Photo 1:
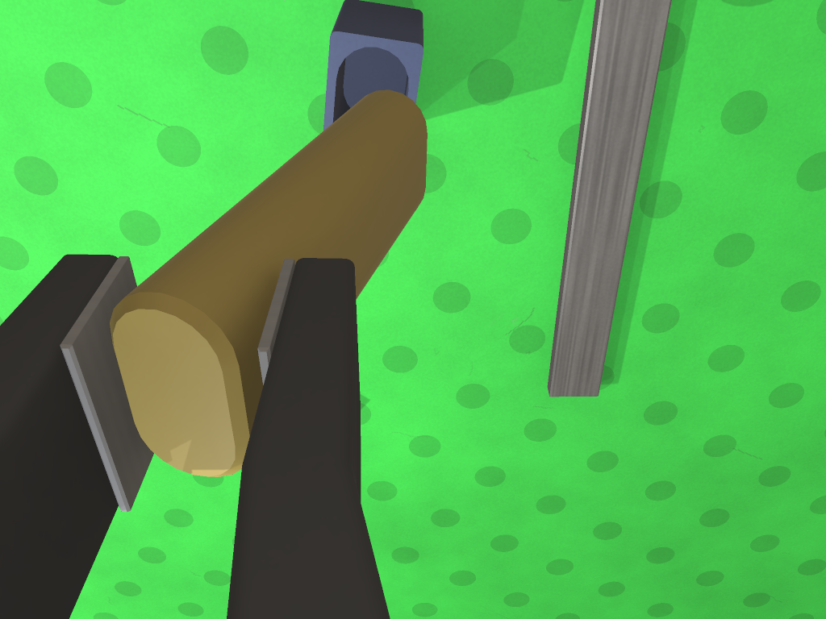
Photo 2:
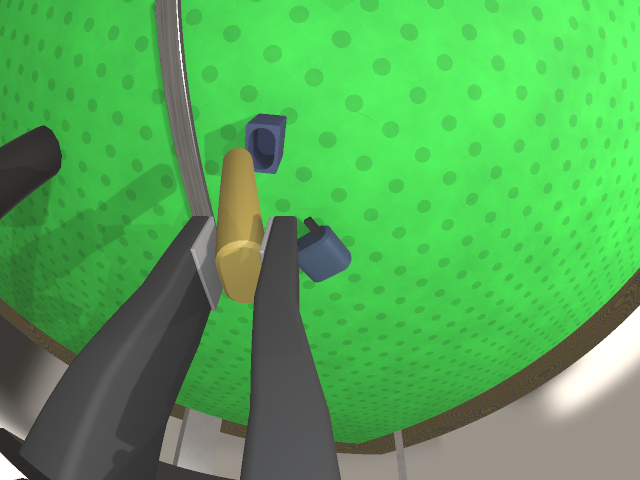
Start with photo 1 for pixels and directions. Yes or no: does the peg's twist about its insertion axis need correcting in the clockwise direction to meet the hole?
Yes
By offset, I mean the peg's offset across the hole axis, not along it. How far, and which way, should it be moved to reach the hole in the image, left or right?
5 mm left
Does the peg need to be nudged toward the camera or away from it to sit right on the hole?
Away from it
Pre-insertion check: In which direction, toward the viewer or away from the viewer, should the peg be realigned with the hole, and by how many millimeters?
Away from the viewer, 2 mm
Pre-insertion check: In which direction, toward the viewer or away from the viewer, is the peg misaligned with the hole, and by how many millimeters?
Toward the viewer, 2 mm
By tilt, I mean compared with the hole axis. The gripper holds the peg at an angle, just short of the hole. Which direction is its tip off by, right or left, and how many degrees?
Right, 16 degrees
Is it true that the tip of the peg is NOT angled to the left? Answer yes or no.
yes
